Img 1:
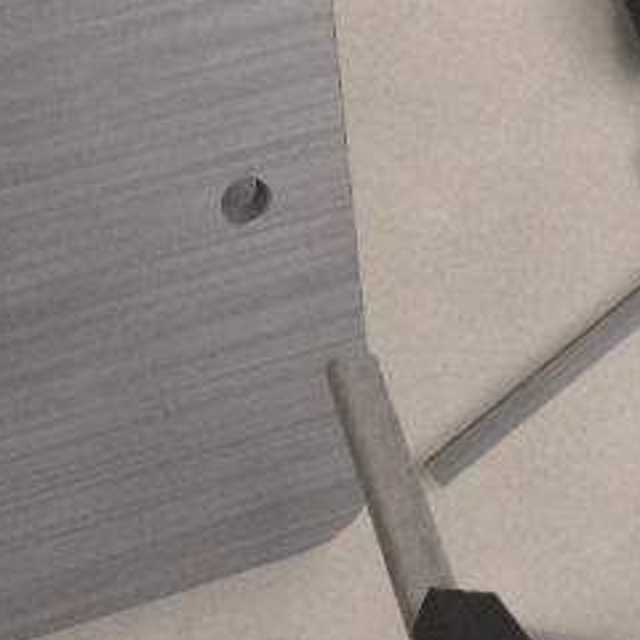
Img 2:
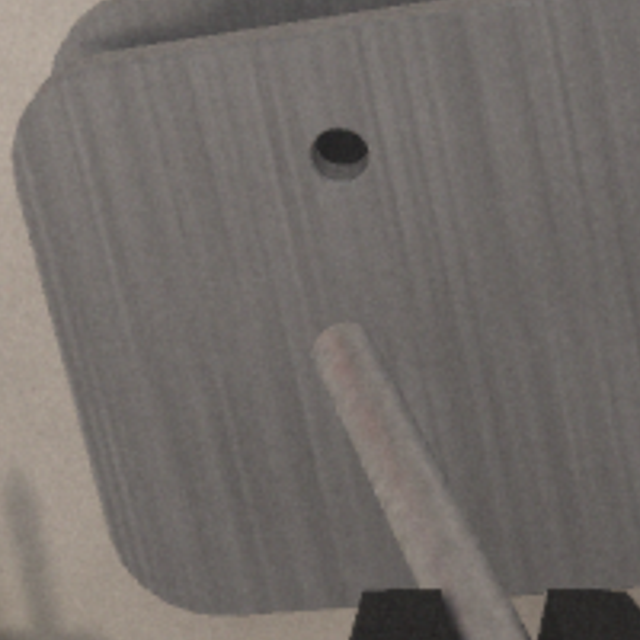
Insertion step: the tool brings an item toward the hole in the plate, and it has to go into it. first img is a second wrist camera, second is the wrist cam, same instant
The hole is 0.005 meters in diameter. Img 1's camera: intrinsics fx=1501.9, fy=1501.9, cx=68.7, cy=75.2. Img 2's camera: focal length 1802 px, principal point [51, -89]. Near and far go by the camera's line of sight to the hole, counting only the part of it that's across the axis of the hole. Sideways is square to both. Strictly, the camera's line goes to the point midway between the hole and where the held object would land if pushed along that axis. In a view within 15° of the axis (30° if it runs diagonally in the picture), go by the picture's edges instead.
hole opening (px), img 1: [246, 202]
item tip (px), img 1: [351, 367]
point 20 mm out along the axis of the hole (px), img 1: [327, 295]
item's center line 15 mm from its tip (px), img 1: [404, 525]
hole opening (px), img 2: [340, 156]
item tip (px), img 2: [343, 349]
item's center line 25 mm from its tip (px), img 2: [469, 604]
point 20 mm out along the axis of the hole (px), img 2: [325, 266]
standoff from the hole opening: 29.1 mm
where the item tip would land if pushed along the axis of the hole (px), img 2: [361, 174]
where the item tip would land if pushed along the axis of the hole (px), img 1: [229, 219]
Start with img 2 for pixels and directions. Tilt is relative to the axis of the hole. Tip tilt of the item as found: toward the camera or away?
As found, the tip is tilted 4° toward the camera.
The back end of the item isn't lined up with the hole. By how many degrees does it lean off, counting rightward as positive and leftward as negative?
+21°
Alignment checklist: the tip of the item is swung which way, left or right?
left
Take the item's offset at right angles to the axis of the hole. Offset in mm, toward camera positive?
-1.4 mm
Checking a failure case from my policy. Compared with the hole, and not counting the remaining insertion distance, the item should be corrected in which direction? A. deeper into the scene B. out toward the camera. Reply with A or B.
B
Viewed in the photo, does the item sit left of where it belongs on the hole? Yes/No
No
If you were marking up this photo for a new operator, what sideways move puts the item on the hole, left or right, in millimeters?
Left, 2.0 mm
